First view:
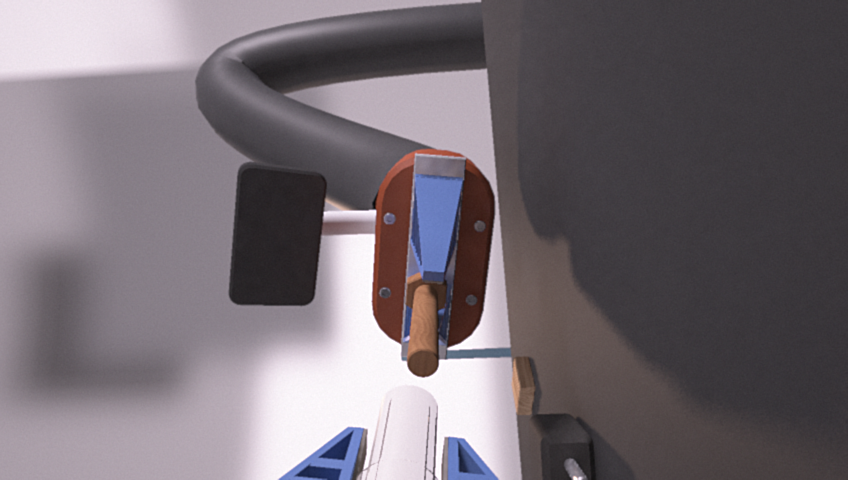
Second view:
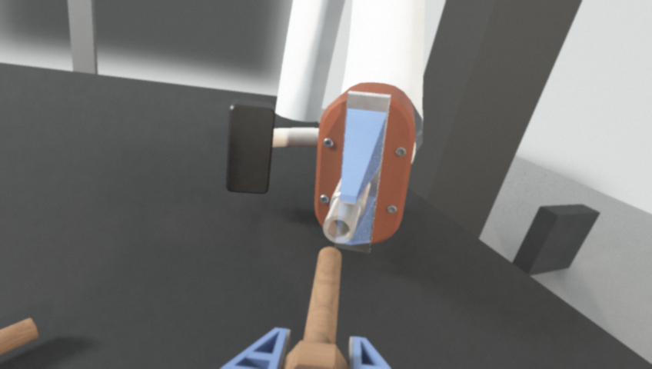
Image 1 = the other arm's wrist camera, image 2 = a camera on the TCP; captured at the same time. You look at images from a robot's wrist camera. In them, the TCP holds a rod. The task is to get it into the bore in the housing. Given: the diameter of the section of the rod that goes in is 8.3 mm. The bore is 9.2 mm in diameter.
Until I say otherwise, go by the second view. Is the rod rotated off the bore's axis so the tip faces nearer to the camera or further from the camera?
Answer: Further
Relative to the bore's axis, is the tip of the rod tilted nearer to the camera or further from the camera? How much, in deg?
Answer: Further, 3°
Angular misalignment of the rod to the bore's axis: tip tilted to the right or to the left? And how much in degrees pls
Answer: Left, 7°
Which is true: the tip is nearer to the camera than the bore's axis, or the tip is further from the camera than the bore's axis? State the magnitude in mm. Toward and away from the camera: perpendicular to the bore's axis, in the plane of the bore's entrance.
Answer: Further, 2 mm
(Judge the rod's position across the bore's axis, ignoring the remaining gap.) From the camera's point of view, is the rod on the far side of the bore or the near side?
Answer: The far side
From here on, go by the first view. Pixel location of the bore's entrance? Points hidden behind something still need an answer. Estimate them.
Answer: x=409, y=408
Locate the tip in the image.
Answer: x=422, y=364
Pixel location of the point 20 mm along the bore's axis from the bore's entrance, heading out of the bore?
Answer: x=416, y=353
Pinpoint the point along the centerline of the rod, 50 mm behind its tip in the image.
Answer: x=426, y=291
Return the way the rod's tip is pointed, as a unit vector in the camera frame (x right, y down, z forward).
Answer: [-0.02, 0.25, -0.97]
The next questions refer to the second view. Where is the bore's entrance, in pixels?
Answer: x=338, y=229
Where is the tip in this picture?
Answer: x=330, y=256
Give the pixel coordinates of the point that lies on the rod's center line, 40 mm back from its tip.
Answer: x=319, y=343
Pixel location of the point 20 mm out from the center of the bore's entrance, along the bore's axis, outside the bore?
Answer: x=328, y=258
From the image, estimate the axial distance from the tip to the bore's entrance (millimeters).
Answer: 16 mm
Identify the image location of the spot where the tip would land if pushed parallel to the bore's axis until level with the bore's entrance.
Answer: x=338, y=234
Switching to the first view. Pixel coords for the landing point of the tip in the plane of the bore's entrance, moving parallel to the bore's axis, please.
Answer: x=418, y=408
